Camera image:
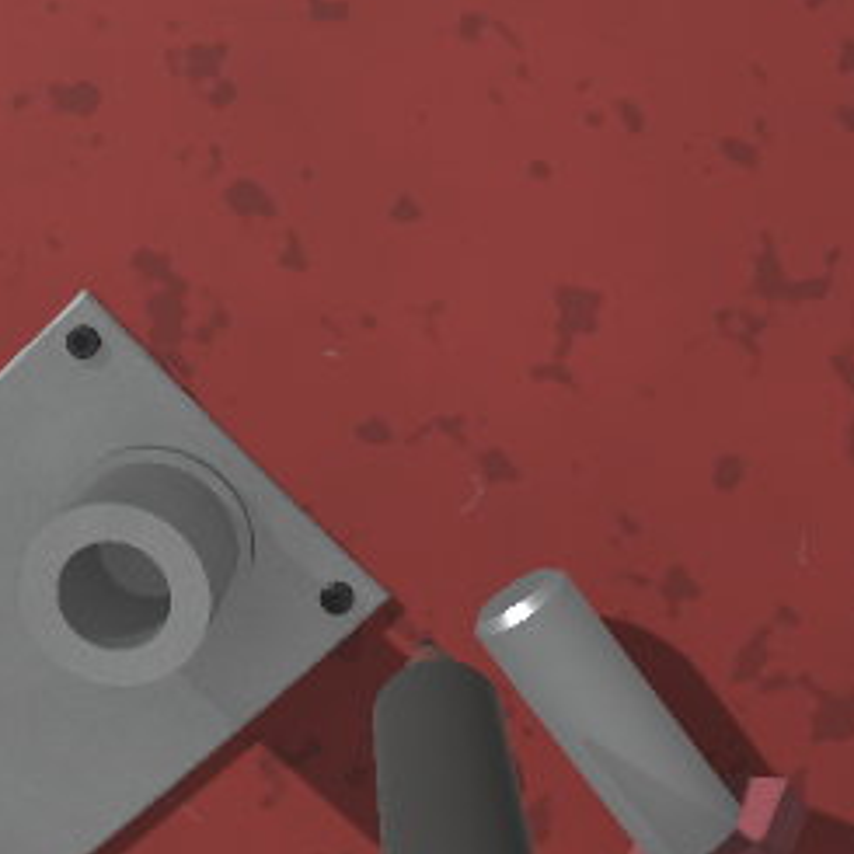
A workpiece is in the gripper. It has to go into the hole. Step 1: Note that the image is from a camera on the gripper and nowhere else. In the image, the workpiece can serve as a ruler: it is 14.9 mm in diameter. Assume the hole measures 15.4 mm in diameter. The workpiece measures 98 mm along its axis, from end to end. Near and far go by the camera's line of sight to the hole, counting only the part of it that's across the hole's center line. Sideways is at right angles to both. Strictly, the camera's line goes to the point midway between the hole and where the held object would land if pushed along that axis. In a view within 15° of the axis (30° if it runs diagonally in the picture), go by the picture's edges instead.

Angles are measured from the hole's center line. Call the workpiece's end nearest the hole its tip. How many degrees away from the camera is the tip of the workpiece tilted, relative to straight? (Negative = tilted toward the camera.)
-5.8°
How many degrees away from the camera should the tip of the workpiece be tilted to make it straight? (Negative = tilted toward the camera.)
5.8°
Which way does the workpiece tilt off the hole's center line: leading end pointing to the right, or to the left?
Left
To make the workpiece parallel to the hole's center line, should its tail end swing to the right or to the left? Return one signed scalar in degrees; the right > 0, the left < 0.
-7.2
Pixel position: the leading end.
x=427, y=643
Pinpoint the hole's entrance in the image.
x=113, y=596
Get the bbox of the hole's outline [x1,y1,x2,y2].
[57, 541, 170, 650]
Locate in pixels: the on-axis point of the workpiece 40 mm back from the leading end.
x=450, y=806
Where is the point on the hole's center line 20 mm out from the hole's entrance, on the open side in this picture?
x=78, y=641
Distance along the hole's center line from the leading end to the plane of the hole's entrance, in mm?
4.1 mm
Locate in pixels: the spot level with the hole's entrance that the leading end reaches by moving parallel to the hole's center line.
x=428, y=634
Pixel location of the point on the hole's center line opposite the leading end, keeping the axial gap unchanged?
x=107, y=604
